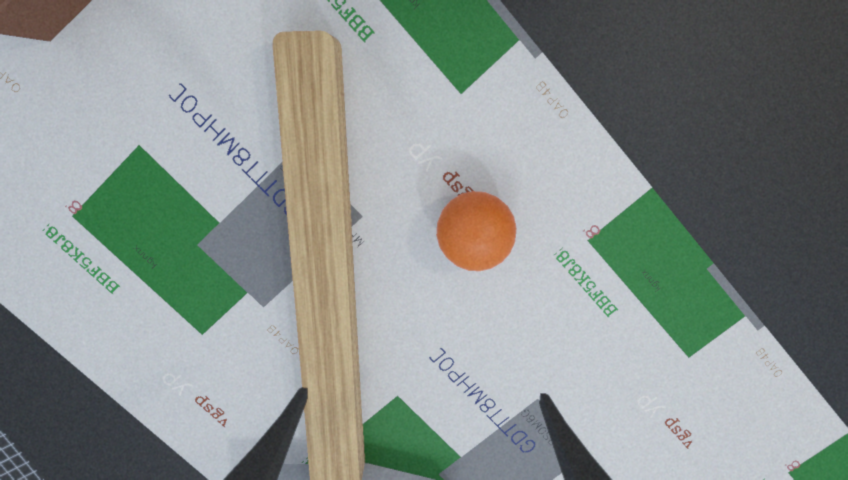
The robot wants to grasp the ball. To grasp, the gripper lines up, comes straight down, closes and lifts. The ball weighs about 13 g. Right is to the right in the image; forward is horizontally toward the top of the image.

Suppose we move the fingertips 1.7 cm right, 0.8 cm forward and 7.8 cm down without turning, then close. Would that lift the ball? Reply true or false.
false
